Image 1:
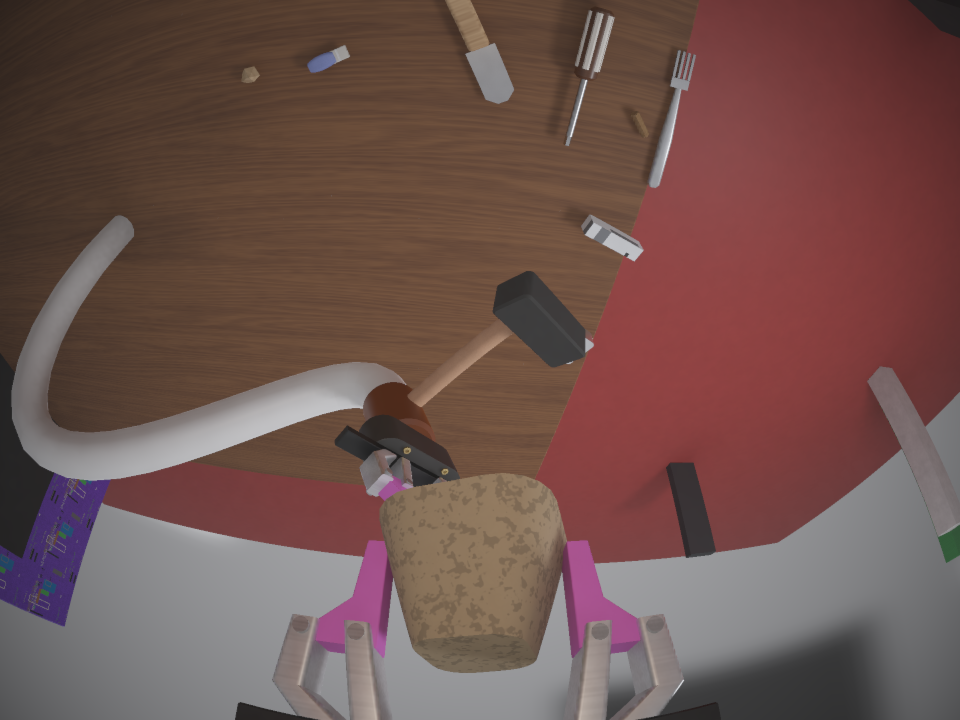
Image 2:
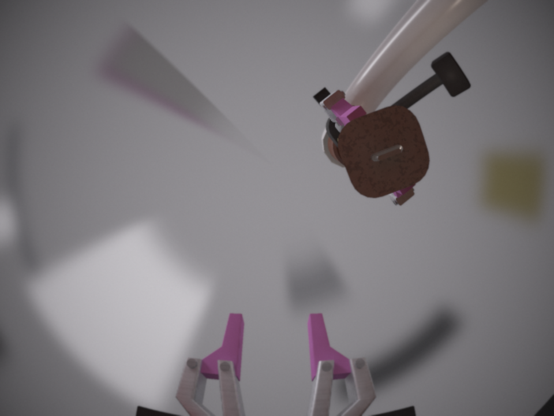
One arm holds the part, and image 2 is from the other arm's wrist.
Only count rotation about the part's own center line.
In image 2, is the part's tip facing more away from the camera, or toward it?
Toward
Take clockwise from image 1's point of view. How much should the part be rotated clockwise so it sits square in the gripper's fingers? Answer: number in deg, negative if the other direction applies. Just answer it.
16
